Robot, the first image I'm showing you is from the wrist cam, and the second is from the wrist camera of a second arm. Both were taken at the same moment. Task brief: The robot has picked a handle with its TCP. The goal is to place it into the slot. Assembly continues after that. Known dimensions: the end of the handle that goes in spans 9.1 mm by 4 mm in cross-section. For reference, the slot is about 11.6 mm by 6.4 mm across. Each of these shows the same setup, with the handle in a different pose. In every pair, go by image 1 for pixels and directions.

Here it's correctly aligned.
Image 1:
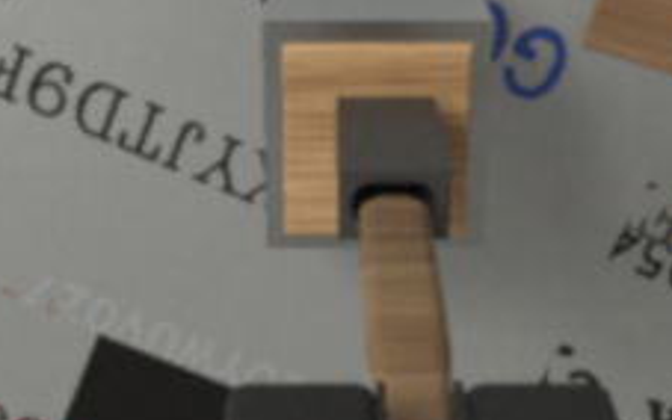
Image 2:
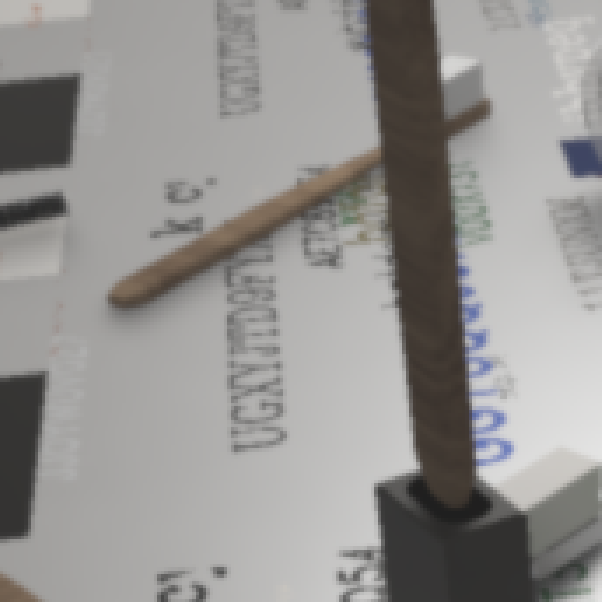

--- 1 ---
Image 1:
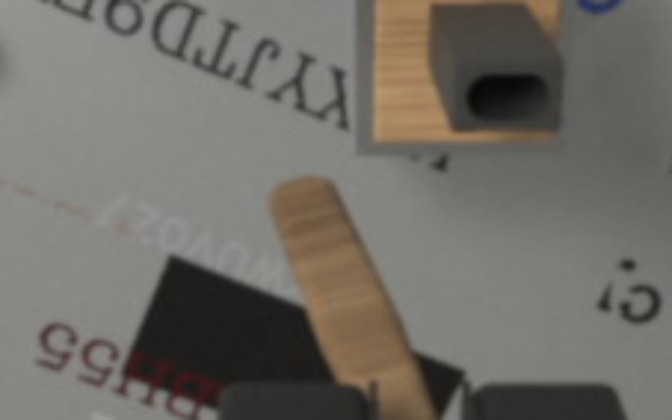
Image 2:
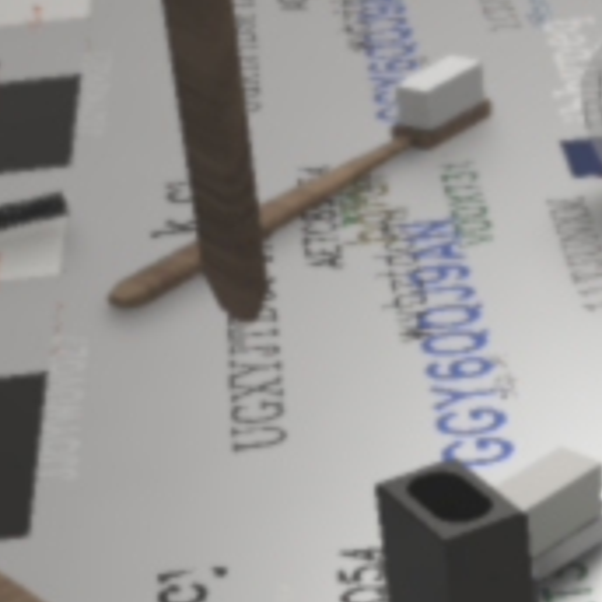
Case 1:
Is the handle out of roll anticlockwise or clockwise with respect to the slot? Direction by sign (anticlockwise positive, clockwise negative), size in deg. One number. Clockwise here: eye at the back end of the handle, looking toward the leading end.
12

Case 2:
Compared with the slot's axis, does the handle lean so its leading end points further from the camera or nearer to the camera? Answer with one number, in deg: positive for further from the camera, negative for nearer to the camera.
-4

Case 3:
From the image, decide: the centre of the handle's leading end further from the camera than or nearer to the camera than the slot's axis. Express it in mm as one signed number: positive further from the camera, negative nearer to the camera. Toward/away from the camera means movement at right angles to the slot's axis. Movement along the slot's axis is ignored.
0

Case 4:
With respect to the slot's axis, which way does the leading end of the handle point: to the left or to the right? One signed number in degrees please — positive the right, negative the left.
-7

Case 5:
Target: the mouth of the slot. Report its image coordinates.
(507, 97)

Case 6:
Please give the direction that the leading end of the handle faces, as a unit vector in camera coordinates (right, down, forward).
[-0.17, -0.49, 0.86]

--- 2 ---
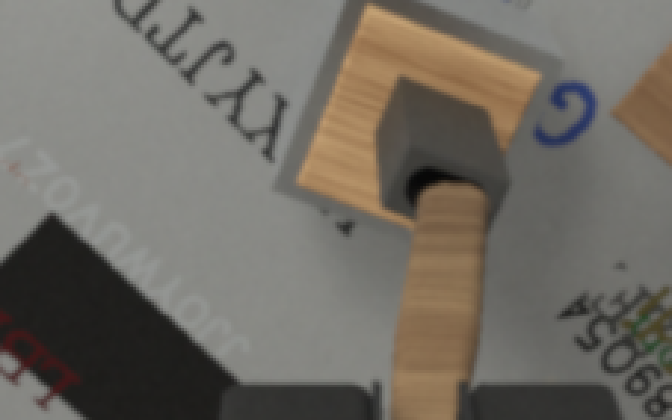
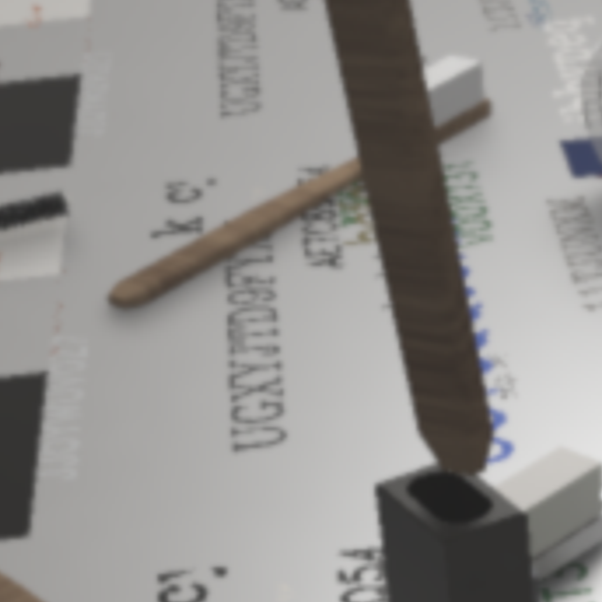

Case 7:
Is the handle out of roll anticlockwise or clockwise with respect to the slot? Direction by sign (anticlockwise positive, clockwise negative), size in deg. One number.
21

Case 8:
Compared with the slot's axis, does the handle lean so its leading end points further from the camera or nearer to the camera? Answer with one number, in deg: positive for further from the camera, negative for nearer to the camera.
0

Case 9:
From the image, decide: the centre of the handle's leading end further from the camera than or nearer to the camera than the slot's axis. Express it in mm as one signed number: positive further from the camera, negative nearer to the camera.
-1

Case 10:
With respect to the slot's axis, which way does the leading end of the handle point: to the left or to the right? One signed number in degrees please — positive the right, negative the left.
6

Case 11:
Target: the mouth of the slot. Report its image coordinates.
(446, 196)

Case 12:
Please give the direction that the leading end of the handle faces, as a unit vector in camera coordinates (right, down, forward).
[0.11, -0.48, 0.87]

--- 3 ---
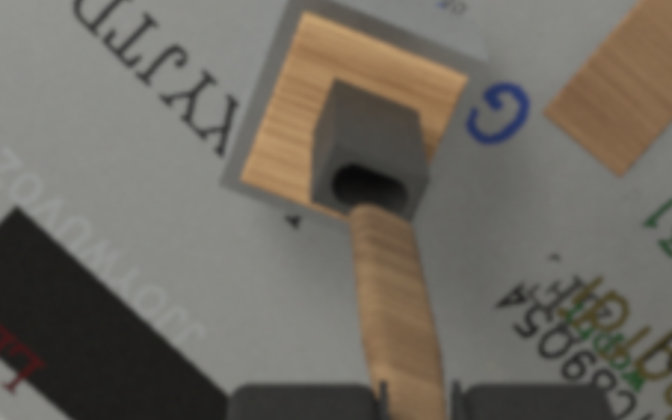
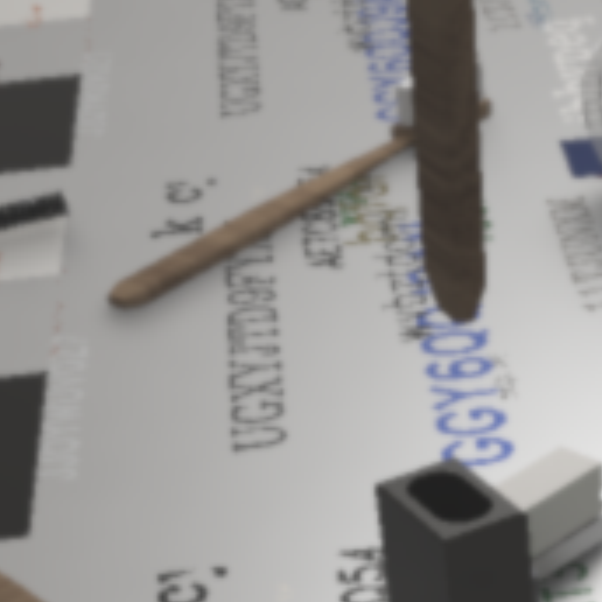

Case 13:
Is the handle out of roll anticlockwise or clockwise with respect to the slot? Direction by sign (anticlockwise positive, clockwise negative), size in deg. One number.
-3

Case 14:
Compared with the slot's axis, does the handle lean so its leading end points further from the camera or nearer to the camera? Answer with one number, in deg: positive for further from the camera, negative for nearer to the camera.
2

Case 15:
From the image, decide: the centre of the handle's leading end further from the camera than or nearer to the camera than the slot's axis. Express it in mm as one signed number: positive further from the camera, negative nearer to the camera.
-2

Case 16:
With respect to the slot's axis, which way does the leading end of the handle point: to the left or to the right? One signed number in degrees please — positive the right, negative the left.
-2

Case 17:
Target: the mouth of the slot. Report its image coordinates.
(369, 191)

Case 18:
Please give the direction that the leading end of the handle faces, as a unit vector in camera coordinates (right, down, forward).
[-0.02, -0.44, 0.90]

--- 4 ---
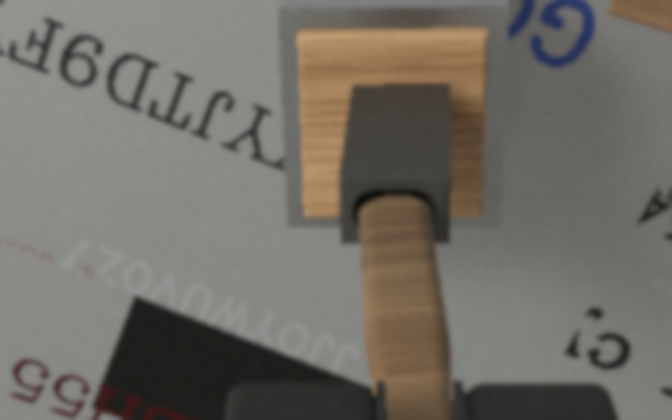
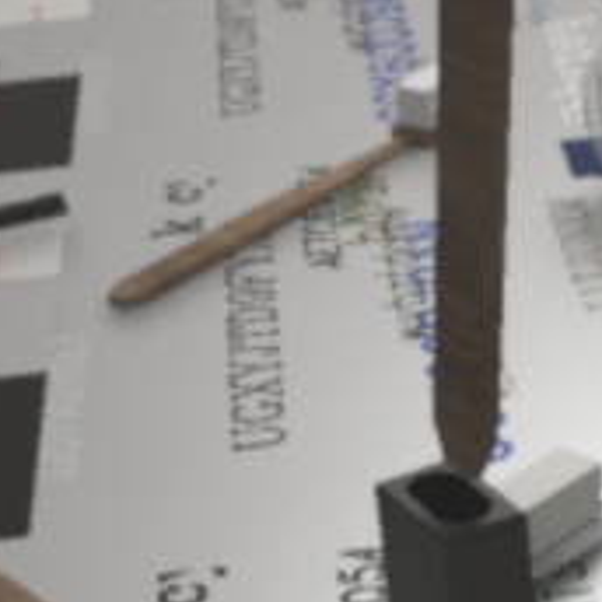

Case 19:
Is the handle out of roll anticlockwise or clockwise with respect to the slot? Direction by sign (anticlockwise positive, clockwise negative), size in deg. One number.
3

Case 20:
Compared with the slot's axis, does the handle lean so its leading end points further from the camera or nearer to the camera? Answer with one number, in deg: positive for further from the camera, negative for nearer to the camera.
5

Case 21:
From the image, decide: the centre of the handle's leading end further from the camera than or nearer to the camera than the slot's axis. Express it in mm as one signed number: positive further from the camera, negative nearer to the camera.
-2

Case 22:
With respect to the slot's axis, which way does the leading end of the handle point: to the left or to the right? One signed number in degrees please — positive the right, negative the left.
-3

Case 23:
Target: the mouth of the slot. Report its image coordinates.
(394, 211)

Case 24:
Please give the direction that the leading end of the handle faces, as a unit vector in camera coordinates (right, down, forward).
[0.00, -0.46, 0.89]
